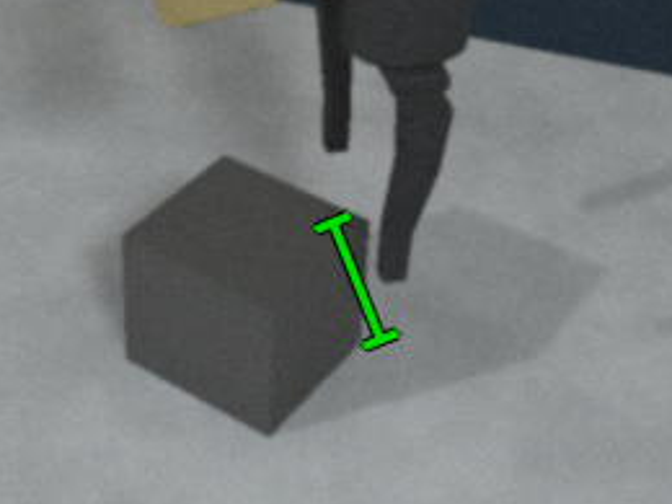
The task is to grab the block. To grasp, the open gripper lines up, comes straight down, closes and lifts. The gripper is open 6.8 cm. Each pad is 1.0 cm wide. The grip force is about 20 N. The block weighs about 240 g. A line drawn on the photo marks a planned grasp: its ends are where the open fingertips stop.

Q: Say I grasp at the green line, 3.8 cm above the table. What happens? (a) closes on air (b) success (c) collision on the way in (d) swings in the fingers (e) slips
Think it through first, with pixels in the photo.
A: Open fingertips: (332, 222) and (380, 339)
Way in: clear.
The fingers overlap it by 2.4 cm from their tips.
They meet a corner or a slope.
That's too steep for friction to hold.
Answer: e
